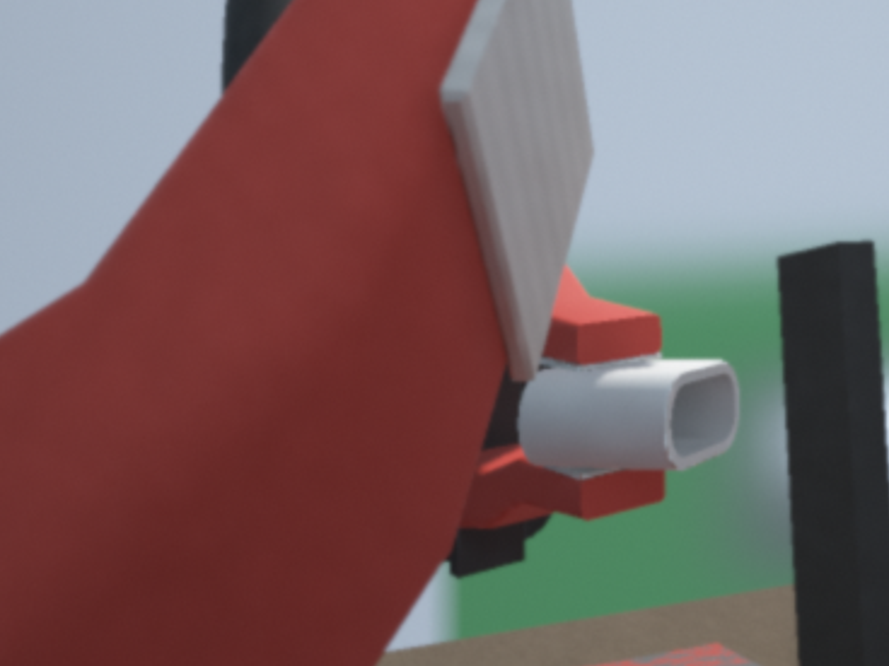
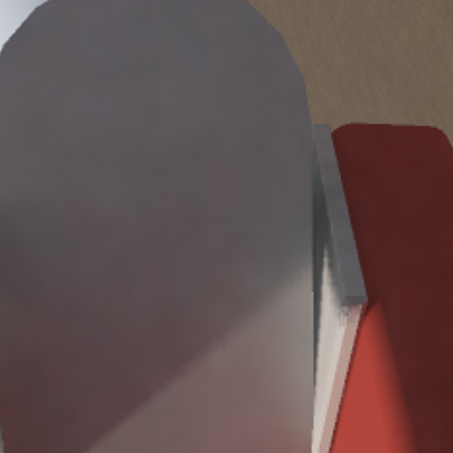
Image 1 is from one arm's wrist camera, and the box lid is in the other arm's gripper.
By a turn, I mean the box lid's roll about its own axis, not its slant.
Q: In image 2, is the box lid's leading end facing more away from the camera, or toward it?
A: away
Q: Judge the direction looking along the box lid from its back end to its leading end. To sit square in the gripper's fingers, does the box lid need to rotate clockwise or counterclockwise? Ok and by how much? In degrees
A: clockwise, 4.3°
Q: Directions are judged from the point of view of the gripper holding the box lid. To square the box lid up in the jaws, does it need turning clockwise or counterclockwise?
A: clockwise
